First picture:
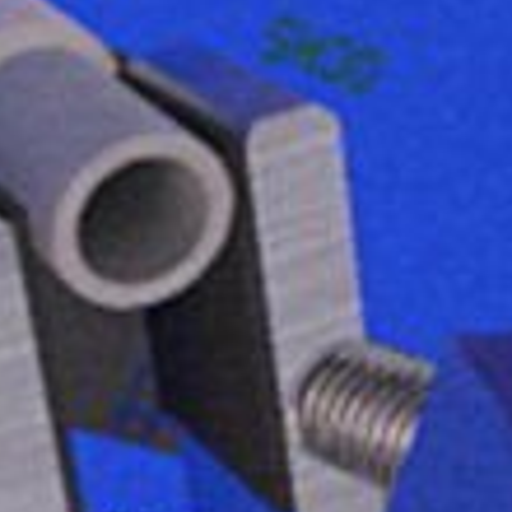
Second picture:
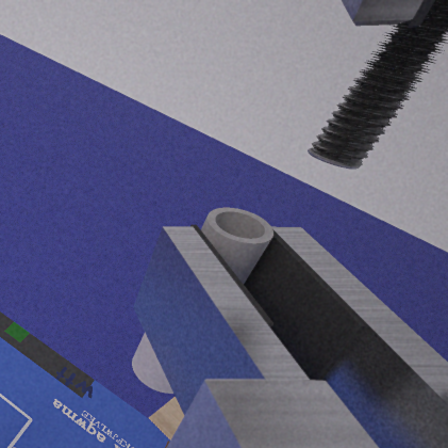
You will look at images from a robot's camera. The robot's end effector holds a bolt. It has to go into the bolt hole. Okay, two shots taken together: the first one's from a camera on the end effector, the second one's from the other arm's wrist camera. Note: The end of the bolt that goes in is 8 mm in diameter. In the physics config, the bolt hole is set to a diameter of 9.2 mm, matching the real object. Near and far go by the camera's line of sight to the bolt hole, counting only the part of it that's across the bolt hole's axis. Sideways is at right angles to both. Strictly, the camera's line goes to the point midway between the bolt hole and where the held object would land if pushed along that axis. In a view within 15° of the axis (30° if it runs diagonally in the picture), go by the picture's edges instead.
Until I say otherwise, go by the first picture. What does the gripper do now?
Tilt the bolt's back end 11° down in the image, pivoting on its tip. Shift the bolt 8 mm toward the camera. Then push it straight in.
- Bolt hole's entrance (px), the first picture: [142, 221]
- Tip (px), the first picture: [342, 398]
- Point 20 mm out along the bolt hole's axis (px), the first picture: [277, 339]
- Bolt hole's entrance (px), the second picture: [239, 224]
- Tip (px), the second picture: [332, 159]
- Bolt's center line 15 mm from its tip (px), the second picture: [398, 63]
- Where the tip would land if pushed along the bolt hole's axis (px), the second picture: [277, 245]
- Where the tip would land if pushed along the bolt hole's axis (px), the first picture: [215, 288]

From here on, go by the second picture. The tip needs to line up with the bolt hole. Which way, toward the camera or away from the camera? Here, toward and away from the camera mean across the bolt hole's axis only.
Away

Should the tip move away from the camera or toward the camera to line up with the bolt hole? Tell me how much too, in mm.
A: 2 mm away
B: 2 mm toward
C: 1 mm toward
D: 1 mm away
A
